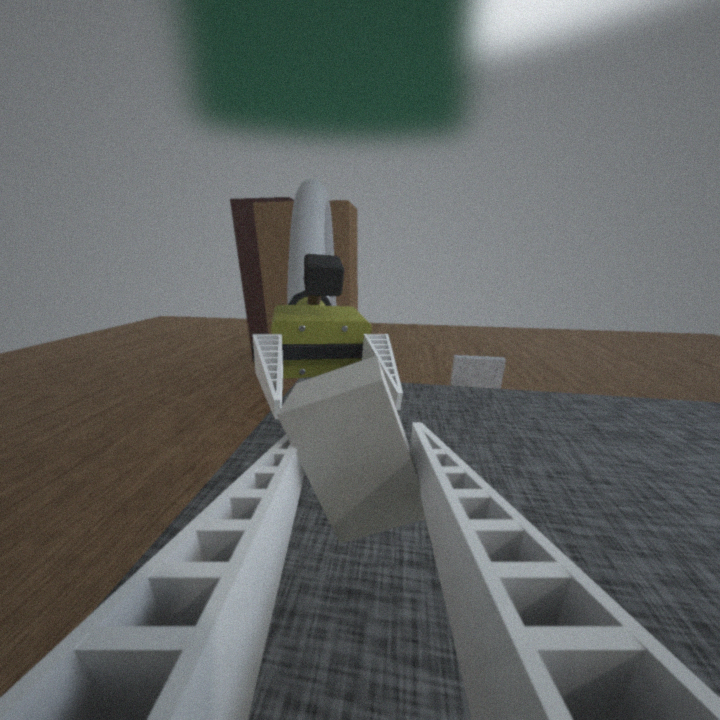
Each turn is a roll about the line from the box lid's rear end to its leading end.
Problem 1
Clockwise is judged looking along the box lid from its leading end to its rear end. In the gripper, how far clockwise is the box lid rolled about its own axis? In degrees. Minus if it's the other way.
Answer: +19.8

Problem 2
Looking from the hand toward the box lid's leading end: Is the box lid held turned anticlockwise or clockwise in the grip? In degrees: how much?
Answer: Anticlockwise, 19.8 deg

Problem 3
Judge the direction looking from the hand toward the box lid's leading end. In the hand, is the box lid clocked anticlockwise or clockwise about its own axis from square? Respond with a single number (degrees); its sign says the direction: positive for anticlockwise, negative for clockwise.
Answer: +19.8

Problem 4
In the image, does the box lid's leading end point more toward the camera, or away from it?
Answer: Away

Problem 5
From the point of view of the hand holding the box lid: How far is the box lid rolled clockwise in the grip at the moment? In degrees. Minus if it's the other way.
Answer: -19.8
